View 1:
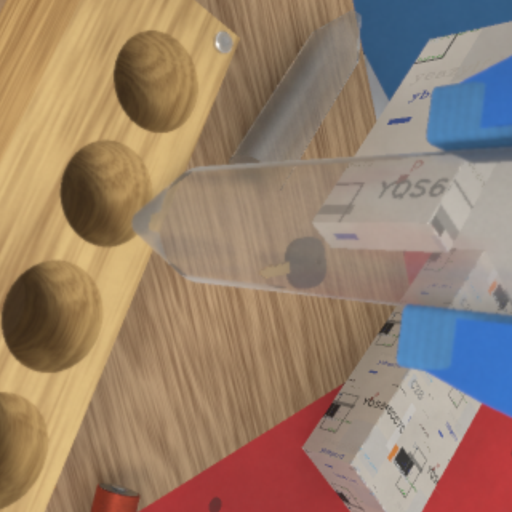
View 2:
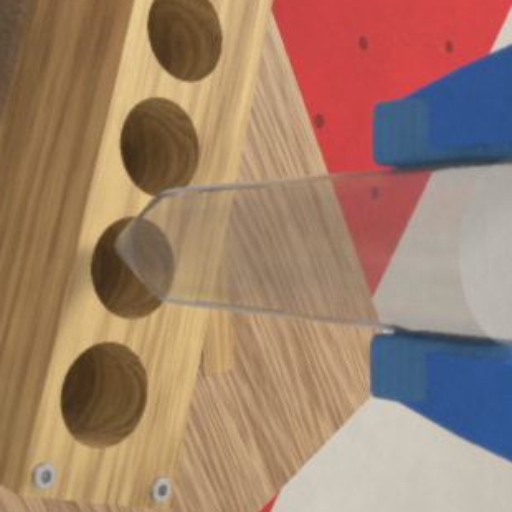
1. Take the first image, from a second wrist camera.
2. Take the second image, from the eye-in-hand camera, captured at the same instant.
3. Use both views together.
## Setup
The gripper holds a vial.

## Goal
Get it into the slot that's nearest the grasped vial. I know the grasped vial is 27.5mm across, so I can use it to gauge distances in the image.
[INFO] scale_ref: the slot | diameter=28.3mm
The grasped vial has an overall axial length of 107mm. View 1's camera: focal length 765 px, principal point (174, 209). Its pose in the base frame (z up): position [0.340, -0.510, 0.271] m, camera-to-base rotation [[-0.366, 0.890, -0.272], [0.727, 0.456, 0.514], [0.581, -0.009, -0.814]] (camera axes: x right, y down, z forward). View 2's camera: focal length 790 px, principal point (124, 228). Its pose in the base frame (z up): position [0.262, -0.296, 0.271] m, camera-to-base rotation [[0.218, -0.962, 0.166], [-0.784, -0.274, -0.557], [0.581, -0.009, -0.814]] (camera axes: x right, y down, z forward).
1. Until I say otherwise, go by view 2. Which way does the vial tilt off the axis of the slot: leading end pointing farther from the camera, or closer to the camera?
Farther

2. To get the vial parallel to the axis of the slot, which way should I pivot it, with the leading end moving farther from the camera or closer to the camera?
Closer

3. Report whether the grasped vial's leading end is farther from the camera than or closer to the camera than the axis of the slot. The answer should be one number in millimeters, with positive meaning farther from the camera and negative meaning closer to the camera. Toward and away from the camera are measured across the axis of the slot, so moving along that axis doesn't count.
-7.9

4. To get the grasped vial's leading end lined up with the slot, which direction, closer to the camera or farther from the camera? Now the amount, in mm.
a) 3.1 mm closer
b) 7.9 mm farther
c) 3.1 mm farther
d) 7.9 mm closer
b

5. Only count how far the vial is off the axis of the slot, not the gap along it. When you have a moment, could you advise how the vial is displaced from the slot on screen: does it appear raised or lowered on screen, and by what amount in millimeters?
Raised, 6.0 mm

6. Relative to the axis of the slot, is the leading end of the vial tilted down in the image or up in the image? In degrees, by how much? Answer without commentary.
0°

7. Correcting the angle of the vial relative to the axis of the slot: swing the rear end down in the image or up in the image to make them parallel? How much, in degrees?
0°

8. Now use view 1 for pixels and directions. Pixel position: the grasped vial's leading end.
(142, 222)

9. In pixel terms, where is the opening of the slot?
(108, 193)

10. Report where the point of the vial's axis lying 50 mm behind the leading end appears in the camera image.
(284, 226)

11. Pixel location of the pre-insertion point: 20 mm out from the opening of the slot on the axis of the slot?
(150, 191)

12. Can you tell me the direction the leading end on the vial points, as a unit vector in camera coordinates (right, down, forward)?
[-0.63, 0.00, 0.78]

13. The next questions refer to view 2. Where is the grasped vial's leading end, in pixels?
(126, 245)

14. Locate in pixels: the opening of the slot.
(134, 267)

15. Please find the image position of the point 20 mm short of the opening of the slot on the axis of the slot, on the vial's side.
(180, 270)

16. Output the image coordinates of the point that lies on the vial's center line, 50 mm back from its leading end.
(254, 247)

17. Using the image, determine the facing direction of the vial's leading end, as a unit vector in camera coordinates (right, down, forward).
[-0.53, 0.01, 0.85]

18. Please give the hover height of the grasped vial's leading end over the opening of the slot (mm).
6.9 mm

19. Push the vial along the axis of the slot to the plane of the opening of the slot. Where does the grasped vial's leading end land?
(111, 244)

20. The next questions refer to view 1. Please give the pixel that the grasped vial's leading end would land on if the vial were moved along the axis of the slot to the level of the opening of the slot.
(128, 222)

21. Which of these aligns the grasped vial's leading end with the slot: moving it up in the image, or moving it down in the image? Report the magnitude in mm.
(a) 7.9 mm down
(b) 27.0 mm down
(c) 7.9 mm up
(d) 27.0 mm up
c

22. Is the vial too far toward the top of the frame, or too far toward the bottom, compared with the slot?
Too far toward the bottom
